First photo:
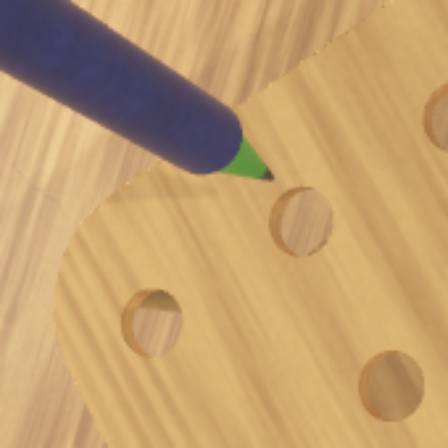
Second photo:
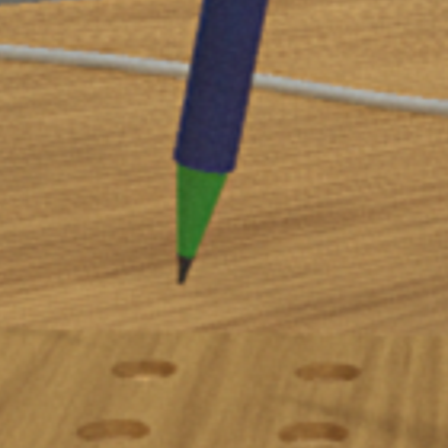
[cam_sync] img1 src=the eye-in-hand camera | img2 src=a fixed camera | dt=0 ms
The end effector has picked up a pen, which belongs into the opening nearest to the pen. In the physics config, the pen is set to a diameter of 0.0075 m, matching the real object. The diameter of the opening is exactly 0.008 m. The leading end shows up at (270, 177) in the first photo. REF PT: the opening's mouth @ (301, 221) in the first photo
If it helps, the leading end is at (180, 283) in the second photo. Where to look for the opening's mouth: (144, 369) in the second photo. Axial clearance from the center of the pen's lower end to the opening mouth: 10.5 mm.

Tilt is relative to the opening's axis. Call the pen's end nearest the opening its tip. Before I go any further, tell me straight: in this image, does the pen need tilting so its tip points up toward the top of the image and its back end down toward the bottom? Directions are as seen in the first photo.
Yes

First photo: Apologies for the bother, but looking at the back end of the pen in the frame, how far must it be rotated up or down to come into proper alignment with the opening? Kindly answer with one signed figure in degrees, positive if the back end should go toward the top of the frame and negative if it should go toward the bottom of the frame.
-7°

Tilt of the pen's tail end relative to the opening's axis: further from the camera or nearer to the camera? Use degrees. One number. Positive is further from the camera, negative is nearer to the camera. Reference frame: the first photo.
-8

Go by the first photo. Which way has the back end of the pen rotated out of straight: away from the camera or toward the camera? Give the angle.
Toward the camera, 8°

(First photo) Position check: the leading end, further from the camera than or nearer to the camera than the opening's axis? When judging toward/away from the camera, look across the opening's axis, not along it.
Nearer

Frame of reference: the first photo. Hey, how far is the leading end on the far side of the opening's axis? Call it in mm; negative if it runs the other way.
-2.2
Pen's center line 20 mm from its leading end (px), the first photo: (178, 121)
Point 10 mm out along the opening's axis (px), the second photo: (142, 289)
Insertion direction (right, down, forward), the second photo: [-0.05, 0.96, 0.26]
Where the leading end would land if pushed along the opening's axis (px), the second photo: (181, 367)
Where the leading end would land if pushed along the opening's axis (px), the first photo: (326, 193)

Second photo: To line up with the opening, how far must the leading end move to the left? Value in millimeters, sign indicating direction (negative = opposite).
4.3

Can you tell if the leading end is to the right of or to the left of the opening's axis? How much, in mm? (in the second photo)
4.3 mm right
